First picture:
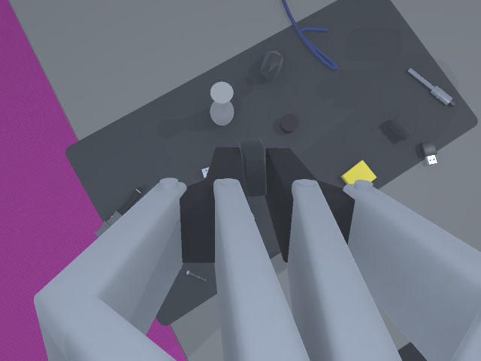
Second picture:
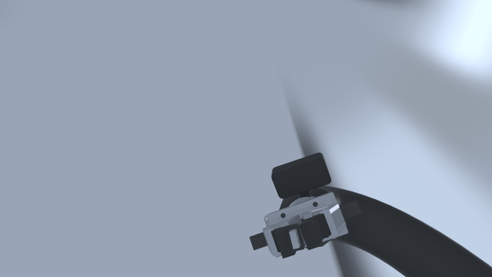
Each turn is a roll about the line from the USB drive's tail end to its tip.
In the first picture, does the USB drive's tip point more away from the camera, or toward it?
Away
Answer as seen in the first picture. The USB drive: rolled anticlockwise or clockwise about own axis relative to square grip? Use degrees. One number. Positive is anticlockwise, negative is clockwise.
6
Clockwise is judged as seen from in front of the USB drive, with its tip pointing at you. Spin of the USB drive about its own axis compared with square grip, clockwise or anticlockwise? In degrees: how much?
6 degrees clockwise
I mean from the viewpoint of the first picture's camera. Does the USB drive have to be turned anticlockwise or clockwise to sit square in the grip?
Clockwise
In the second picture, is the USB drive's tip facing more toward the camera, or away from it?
Toward
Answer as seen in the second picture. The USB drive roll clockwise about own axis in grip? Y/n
Yes
